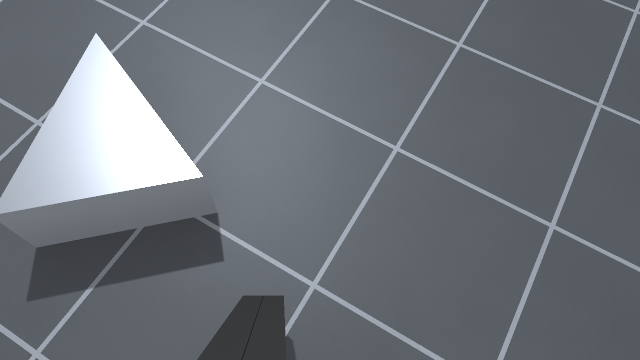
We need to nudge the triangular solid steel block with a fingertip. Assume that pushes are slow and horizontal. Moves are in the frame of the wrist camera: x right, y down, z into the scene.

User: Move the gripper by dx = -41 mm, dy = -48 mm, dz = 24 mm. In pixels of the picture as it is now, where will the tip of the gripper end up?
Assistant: [145, 141]

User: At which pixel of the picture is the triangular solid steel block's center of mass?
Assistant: [113, 156]

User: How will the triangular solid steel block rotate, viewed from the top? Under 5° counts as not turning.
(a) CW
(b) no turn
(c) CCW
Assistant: c

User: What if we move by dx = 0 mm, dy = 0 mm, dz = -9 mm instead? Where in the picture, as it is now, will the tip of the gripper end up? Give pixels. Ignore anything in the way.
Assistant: [260, 317]
